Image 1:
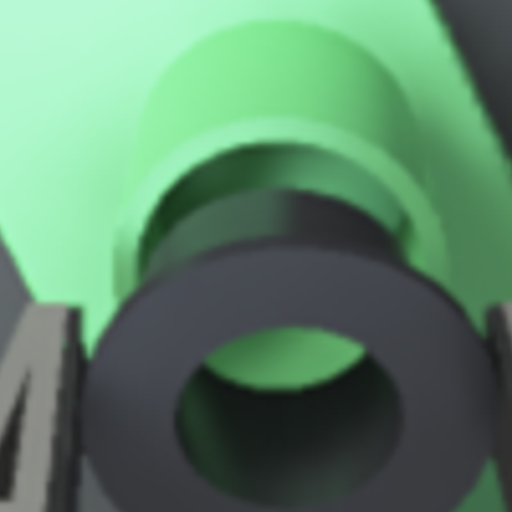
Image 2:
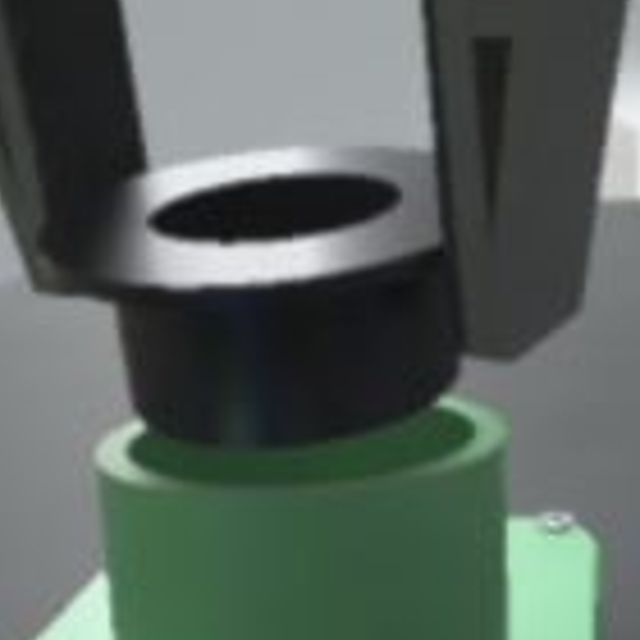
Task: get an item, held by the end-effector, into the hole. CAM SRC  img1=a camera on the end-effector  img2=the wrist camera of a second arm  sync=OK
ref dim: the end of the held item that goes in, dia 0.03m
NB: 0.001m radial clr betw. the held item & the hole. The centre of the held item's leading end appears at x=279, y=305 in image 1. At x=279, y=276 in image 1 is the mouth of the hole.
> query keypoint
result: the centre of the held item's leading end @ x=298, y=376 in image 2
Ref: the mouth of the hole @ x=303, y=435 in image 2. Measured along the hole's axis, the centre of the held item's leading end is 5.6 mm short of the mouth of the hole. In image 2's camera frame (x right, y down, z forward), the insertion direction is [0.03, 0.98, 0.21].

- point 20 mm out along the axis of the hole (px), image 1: x=280, y=382
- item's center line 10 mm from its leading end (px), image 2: x=284, y=272
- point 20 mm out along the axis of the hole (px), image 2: x=290, y=218
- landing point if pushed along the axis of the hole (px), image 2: x=301, y=436
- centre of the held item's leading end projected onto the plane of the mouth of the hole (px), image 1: x=279, y=278

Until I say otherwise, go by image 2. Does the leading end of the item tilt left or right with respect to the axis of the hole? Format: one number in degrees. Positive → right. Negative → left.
4

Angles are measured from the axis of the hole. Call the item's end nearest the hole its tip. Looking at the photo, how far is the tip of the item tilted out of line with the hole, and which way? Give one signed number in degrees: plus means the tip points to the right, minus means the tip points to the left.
4°

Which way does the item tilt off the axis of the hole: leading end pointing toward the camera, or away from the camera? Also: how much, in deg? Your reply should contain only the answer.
away, 10°

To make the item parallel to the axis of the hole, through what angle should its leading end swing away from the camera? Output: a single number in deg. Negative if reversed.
-10

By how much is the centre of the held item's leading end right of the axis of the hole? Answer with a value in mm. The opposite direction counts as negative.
-0.1

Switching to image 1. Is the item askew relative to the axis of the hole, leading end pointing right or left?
left
